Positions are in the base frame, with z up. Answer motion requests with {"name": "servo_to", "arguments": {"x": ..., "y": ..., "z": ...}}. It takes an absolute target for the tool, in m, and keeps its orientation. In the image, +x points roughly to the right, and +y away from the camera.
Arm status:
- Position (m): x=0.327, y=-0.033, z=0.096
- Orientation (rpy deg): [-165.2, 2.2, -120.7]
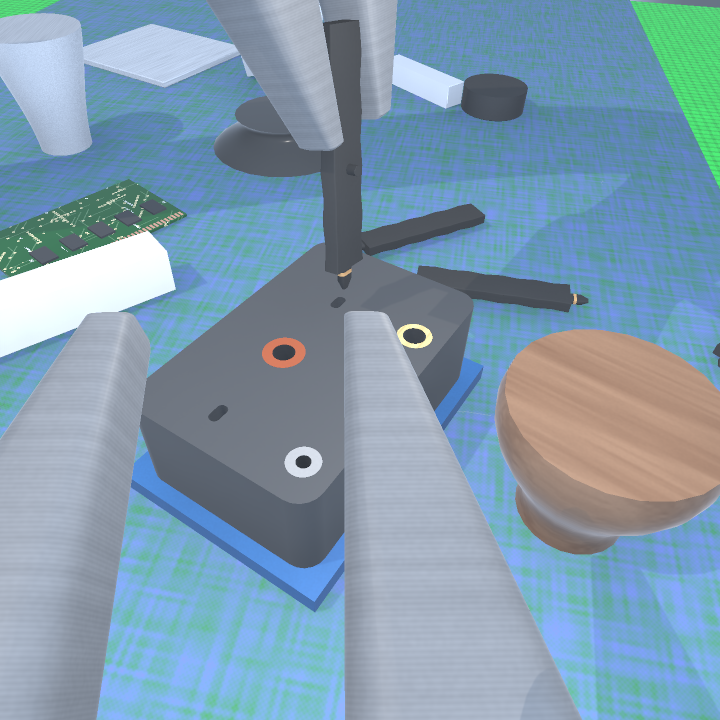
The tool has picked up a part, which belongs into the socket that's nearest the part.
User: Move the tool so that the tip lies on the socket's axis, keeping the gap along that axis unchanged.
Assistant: {"name": "servo_to", "arguments": {"x": 0.325, "y": -0.030, "z": 0.096}}
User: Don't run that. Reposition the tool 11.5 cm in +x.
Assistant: {"name": "servo_to", "arguments": {"x": 0.442, "y": -0.033, "z": 0.096}}
